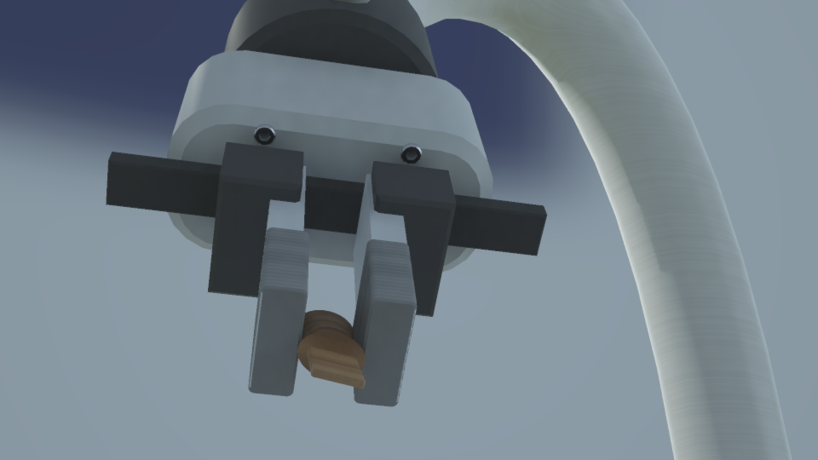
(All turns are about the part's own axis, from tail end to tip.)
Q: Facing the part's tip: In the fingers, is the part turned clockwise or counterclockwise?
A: clockwise

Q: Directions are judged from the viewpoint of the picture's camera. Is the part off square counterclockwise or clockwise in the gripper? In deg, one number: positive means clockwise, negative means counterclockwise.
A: 8

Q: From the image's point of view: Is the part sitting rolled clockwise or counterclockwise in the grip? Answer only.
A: clockwise

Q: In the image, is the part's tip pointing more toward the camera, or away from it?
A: toward
